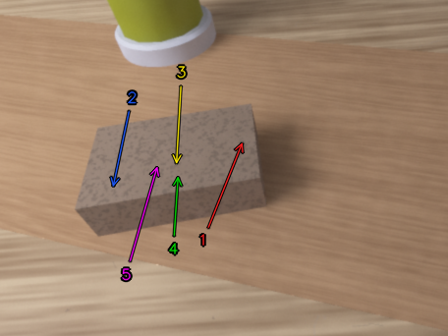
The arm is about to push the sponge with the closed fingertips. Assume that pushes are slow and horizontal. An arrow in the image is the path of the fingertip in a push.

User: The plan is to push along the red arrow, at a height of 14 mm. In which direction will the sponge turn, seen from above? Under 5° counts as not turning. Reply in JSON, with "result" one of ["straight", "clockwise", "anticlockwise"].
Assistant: {"result": "anticlockwise"}
